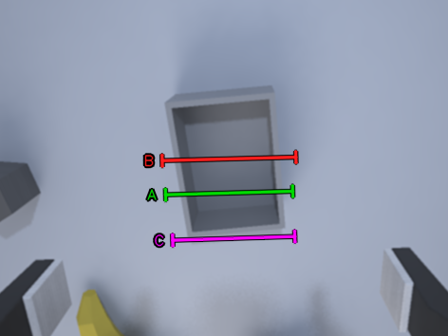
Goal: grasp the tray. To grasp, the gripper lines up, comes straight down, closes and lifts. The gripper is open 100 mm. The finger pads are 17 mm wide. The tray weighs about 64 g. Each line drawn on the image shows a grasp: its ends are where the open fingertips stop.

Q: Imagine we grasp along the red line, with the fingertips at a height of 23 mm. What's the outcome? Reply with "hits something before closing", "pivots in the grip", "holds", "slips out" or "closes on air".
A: holds
